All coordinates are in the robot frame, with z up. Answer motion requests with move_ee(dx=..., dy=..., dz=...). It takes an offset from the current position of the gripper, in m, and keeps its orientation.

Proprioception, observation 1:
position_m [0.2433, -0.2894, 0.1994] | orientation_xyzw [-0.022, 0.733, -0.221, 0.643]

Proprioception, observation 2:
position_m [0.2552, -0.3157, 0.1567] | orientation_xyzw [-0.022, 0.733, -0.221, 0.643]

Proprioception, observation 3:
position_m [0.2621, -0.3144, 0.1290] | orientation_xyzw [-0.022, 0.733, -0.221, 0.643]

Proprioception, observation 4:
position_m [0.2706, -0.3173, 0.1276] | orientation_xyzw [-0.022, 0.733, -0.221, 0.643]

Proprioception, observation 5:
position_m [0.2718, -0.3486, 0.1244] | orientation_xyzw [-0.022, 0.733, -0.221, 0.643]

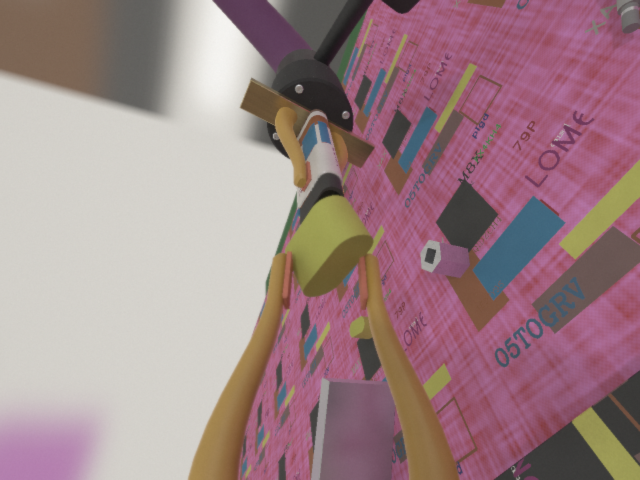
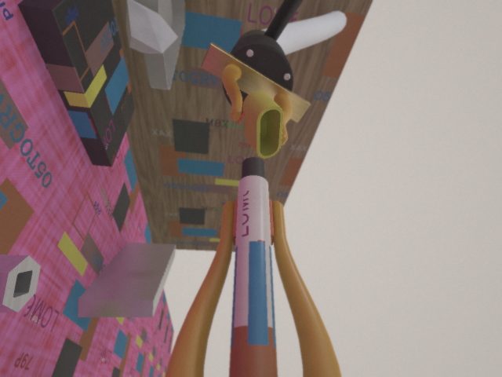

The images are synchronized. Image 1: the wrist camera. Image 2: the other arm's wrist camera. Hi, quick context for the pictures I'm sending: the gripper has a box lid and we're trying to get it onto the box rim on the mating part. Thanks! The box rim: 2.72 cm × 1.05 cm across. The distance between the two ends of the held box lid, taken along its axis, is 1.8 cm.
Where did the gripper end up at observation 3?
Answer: [0.2621, -0.3144, 0.1290]

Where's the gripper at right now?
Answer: [0.2718, -0.3486, 0.1244]

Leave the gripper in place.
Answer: move_ee(dx=0.0000, dy=0.0000, dz=0.0000)
